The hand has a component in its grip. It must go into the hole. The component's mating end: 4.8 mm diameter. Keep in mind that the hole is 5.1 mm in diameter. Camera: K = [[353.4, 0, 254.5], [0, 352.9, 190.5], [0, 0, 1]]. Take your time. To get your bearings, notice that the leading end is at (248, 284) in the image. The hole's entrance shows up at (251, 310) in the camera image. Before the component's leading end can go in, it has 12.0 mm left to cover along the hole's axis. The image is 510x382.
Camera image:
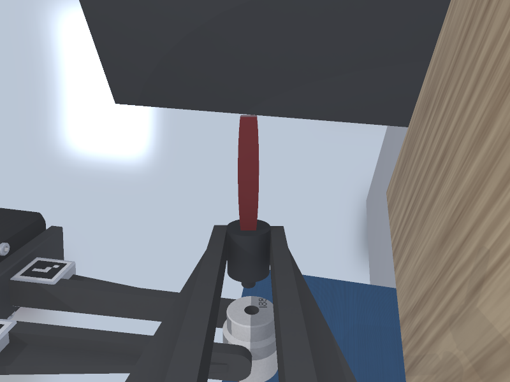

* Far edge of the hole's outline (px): (251, 305)
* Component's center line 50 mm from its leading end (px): (248, 136)
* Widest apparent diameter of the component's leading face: 14 px
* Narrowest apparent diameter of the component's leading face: 8 px
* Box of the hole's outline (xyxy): [244, 305, 258, 314]
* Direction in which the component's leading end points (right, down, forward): [-0.01, 0.95, 0.30]
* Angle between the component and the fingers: 90°
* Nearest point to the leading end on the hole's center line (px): (252, 280)
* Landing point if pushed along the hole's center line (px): (248, 314)

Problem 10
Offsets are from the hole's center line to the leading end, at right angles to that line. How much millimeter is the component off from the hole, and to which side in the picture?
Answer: 1.2 mm to the left

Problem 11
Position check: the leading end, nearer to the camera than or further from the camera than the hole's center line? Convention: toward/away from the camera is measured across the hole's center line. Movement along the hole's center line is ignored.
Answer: Nearer

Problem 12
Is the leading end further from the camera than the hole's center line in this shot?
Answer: No
